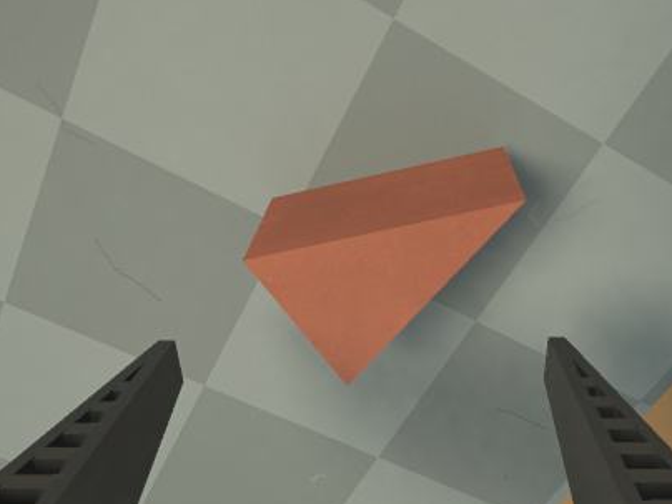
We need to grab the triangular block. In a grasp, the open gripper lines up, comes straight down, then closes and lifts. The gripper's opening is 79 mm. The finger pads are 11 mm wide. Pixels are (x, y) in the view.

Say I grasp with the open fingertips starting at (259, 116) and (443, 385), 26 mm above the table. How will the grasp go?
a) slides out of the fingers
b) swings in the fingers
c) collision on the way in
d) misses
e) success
e
